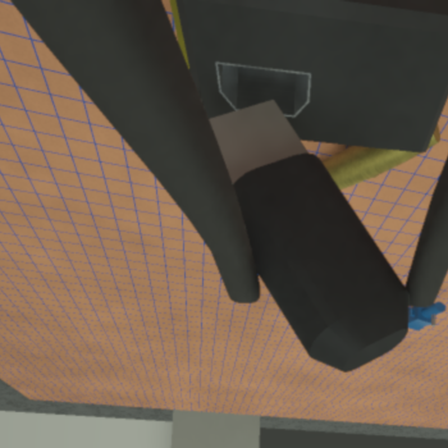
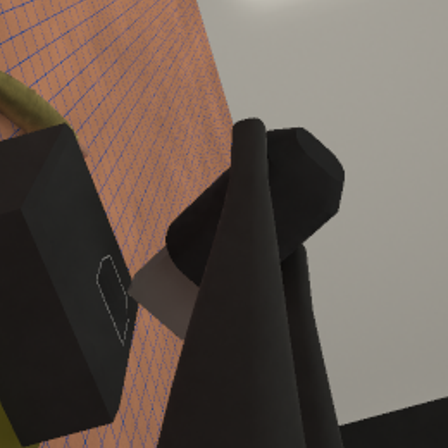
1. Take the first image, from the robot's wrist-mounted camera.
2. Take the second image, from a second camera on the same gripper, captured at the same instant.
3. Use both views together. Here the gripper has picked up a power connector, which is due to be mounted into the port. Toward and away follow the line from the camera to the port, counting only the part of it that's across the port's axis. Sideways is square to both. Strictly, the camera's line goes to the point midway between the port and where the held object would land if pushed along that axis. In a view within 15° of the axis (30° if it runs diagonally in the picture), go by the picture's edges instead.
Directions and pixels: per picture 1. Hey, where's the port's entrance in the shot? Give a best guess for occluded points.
[264, 91]
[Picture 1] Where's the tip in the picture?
[234, 132]
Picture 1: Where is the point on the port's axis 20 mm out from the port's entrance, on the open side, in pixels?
[261, 179]
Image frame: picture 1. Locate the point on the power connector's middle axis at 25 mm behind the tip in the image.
[295, 226]
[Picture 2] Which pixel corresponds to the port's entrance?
[114, 294]
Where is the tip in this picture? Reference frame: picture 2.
[159, 301]
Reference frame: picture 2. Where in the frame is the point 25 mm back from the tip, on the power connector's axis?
[228, 238]
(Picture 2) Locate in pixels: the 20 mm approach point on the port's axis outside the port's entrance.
[194, 272]
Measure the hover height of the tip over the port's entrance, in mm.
9.4
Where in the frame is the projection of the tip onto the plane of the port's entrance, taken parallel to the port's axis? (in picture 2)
[122, 311]
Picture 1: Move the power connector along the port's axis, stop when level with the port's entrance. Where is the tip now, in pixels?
[236, 92]
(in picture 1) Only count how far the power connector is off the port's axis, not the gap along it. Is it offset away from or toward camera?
Away
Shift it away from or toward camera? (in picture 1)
Toward
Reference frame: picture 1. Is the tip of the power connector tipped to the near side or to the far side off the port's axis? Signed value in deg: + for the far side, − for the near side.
+9
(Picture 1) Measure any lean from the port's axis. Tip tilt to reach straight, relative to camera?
9° toward the camera.
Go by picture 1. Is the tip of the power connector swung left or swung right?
It's swung left.
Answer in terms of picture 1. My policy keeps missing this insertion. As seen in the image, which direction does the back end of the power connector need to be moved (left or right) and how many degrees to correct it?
Left, 31 degrees
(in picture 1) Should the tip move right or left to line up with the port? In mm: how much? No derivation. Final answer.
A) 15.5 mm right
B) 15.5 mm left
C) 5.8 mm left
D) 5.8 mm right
D
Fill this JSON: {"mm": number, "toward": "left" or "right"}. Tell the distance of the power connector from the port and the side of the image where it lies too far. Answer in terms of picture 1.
{"mm": 5.8, "toward": "left"}
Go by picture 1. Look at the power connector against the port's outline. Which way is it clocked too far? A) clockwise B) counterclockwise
A
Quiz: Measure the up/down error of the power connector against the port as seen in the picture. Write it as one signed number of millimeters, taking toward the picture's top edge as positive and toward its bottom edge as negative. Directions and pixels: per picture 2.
-4.0 mm
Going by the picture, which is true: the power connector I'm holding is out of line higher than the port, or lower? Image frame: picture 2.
lower
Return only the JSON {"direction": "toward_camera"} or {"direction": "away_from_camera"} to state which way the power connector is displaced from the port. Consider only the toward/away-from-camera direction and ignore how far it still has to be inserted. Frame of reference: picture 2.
{"direction": "away_from_camera"}
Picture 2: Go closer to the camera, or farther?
Closer.
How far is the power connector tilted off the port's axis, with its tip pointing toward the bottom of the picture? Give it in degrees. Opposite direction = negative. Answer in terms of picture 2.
+21
